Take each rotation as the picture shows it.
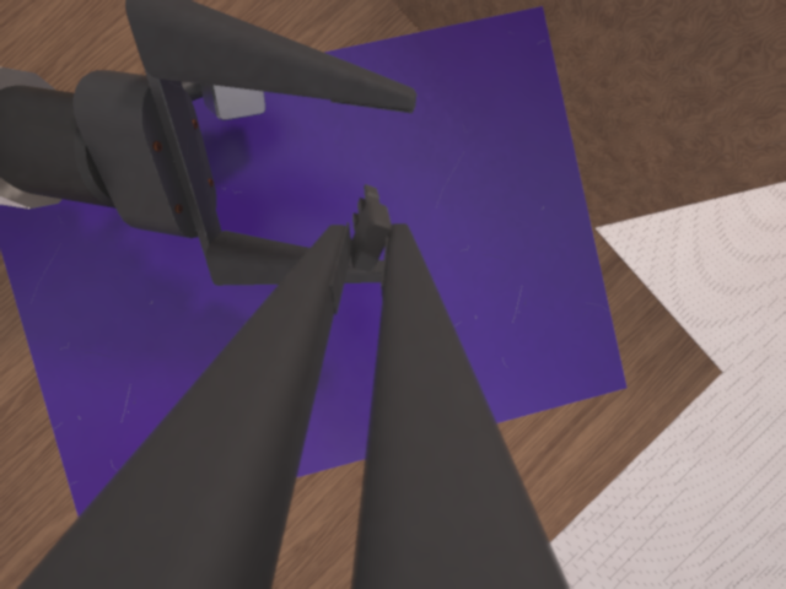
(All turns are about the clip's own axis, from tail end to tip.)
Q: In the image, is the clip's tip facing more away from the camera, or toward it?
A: Away

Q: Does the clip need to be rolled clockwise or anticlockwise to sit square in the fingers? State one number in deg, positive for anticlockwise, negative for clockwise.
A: 26

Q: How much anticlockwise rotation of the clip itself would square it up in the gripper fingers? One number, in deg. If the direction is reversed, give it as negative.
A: 26
